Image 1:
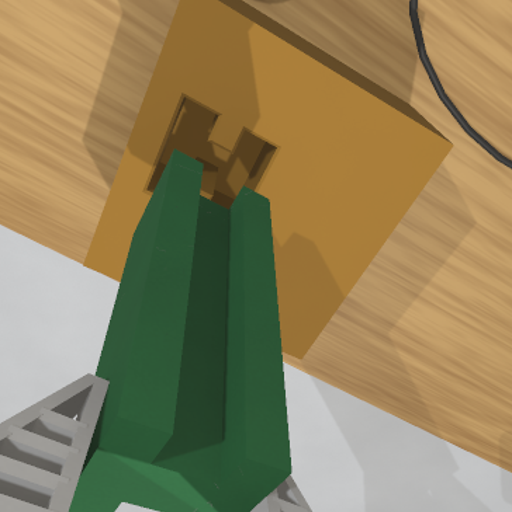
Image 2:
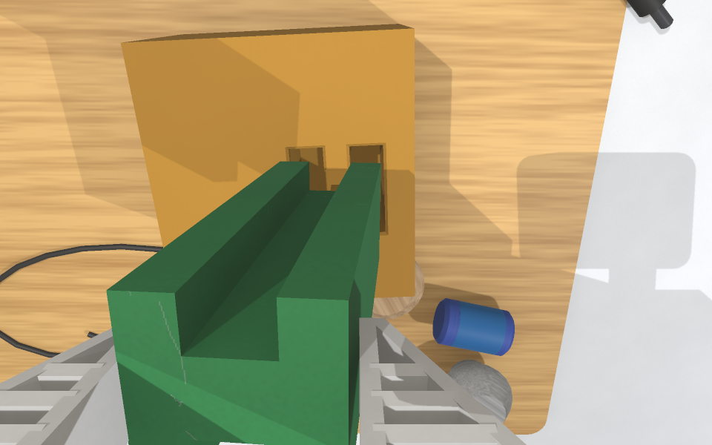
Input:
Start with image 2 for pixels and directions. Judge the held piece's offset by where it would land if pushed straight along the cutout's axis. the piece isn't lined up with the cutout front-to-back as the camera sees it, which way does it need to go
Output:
back, away from the camera
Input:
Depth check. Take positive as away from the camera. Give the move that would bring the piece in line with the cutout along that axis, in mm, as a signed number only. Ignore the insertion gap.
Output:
+4.3
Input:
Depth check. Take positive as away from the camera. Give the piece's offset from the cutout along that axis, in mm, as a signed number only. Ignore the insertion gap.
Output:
-4.3
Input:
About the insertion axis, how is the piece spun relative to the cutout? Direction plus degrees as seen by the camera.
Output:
CW 3°
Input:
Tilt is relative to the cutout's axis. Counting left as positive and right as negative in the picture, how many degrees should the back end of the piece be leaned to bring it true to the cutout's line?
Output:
-6°
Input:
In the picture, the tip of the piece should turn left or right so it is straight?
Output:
left
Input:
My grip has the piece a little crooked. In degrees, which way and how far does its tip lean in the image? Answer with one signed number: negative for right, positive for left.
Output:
-6°
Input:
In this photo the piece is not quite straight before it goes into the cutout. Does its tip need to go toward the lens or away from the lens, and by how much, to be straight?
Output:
Toward the lens, 5°
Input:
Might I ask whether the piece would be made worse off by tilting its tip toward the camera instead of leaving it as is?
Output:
No
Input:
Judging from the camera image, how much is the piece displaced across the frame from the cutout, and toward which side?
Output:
1.9 mm toward the left
